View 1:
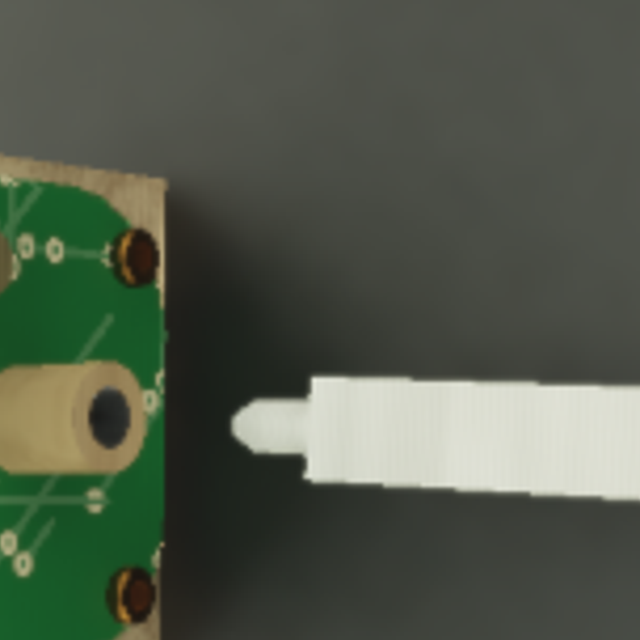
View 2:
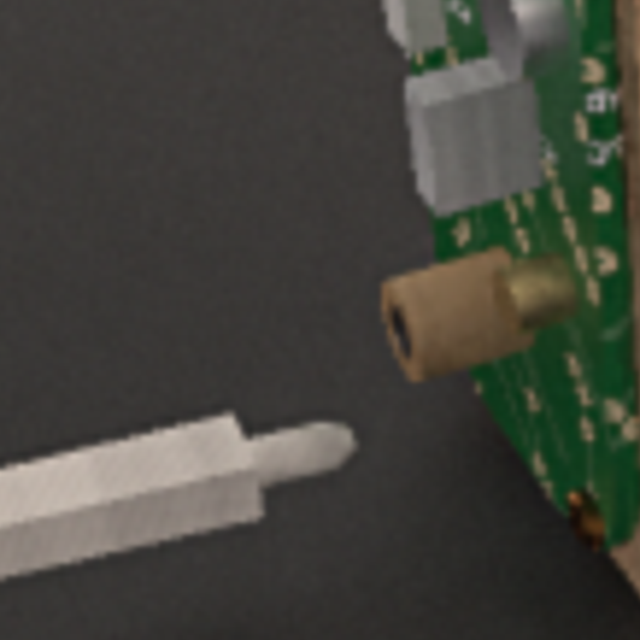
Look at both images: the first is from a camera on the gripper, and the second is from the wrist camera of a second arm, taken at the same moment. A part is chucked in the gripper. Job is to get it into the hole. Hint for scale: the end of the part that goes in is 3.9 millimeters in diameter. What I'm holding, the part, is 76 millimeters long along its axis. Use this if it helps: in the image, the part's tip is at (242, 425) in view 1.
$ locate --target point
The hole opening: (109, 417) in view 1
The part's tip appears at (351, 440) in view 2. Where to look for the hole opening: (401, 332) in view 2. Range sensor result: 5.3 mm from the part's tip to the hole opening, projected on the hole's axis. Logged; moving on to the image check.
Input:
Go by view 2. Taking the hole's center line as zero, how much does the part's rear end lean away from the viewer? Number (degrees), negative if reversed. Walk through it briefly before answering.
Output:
If it were straight, the part would be seen about 79° from end-on
It's seen about 79° from end-on
Its rear end leans 79 - 79 = 0°
Answer: 0

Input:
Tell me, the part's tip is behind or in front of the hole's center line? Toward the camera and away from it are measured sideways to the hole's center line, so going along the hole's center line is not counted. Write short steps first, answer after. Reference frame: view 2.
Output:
View 2: tip at (351, 440), hole at (401, 332)
View 1: tip at (242, 425), hole at (109, 417)
Let g be the gap along the axis, d the offset away from view 2's camera, and s the offset downward in view 2
s ≈ 7.0 mm
In view 2 it looks 6.5 mm out along the axis: 0.97 g + 0.23 d = 6.5
In view 1 it looks 0.8 mm across the axis (down is positive): 0.82 d - 0.57 s = 0.8
Solving: g = 5.3 mm, d = 5.8 mm
Answer: Behind

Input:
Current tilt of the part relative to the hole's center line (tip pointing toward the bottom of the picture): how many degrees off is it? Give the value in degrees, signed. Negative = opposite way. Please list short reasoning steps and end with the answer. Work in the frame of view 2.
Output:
Tip at (351, 440)
20 mm back along its center line: (105, 498)
If it were straight, that would be at (110, 517)
The difference has a component of 19.8 px toward the top of the picture
At about 12.86 px/mm, that's 19.8 / 12.86 = 1.5 mm
Its rear end leans asin(1.5 / 20) = 4° that way, so its tip points toward the bottom of the picture
Answer: +4
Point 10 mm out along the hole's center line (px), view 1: (214, 415)
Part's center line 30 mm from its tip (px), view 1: (593, 441)
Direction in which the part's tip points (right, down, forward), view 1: [-0.59, -0.08, 0.80]
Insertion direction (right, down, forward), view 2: [0.90, -0.32, 0.30]
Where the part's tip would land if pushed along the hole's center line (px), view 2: (412, 420)
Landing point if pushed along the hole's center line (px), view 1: (188, 426)
